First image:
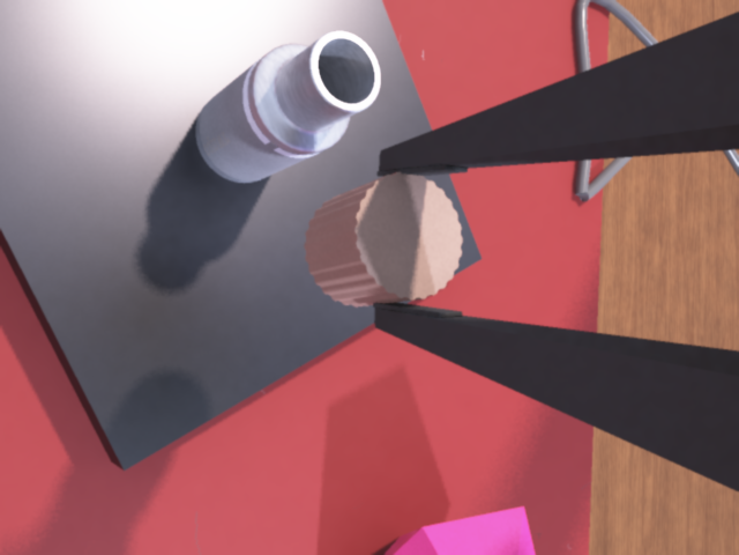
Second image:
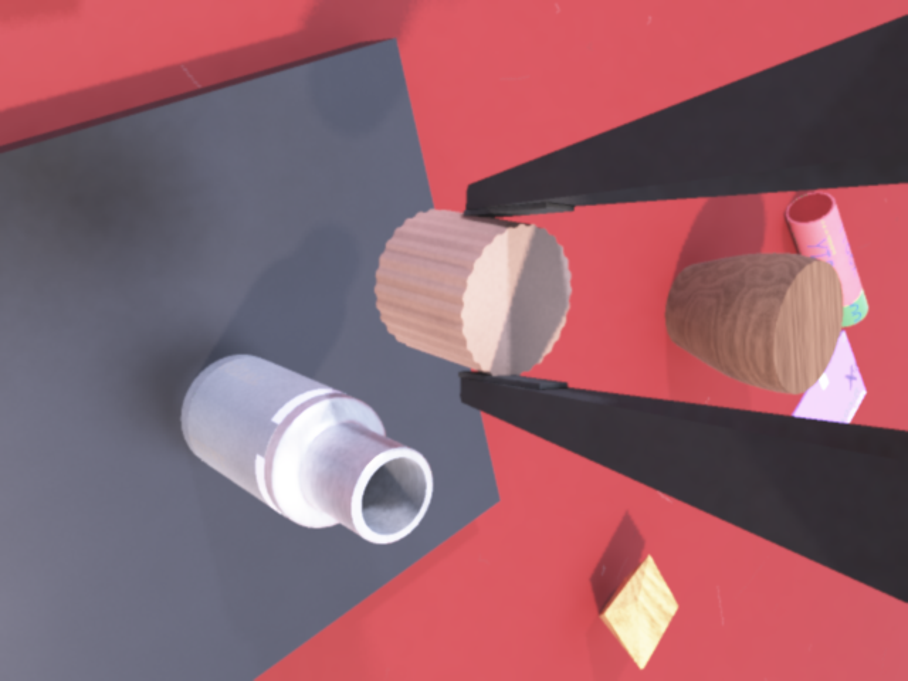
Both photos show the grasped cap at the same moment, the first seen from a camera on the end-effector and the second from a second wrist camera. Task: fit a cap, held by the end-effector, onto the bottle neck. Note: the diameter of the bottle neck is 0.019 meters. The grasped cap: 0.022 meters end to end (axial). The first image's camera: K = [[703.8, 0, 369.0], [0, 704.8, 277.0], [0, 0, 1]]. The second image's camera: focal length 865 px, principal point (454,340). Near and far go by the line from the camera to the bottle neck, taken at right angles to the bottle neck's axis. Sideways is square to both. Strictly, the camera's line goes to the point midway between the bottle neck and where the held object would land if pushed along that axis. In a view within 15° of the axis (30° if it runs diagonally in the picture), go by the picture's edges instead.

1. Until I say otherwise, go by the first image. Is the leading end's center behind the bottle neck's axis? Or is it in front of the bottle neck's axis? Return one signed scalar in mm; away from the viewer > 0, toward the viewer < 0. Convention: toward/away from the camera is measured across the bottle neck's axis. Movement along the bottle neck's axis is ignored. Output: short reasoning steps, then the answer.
The first image: leading end at (355,249), bottle neck at (347,71)
The second image: leading end at (431,279), bottle neck at (394,496)
Let g be the gap along the axis, d the offset away from the first image's camera, and s the offset downward in the first image
s ≈ 37.9 mm
In the first image it looks -18.3 mm out along the axis: 0.59 g + 0.79 d - 0.15 s = -18.3
In the second image it looks -12.6 mm out along the axis: 0.68 g - 0.45 d - 0.59 s = -12.6
Solving: g = 2.5 mm, d = -17.9 mm
Answer: -17.9

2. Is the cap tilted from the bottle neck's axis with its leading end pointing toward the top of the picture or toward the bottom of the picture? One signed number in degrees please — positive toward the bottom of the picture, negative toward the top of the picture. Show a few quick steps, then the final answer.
Leading end at (355,249)
20 mm back along its center line: (404,237)
If it were straight, that would be at (407,239)
The difference has a component of 3.6 px toward the top of the picture
At about 4.96 px/mm, that's 3.6 / 4.96 = 0.7 mm
Its back end leans asin(0.7 / 20) = 2° that way, so its leading end points toward the bottom of the picture
Answer: 2

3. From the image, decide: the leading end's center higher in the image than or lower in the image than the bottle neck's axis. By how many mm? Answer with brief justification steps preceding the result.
Leading end at (355,249), bottle neck at (347,71)
Gap along the axis ≈ 2.5 mm
Pushed straight on, it lands at (350,251)
Its miss has a component of 167.7 px toward the bottom of the picture
Scale that way ≈ 4.42 px/mm
Offset = 167.7 / 4.42 = 37.9 mm
Answer: 37.9 mm lower

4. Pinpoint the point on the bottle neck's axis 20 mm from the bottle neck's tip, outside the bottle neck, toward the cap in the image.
(395,40)

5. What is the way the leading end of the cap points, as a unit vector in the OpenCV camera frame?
[-0.51, 0.09, 0.86]

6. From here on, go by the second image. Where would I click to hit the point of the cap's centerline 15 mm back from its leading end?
(488,294)

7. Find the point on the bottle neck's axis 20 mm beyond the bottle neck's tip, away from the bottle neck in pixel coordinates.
(463,533)

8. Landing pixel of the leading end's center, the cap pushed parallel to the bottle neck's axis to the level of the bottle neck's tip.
(422,277)
